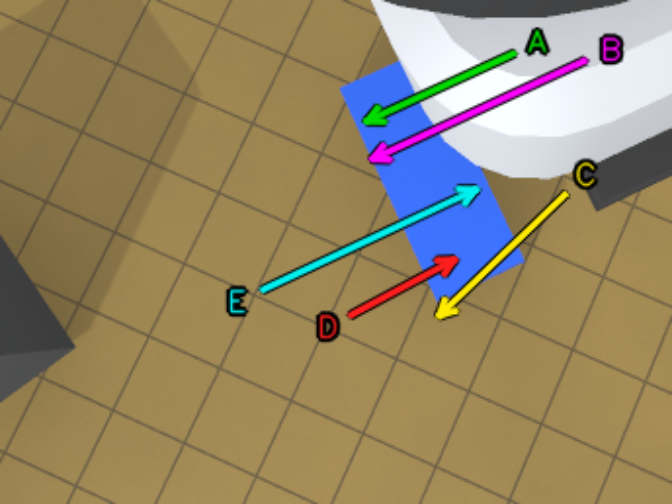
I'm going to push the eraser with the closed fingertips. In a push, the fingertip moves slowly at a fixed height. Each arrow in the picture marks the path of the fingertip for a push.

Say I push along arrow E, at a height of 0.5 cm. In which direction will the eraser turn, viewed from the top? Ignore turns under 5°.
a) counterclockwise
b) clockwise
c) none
a
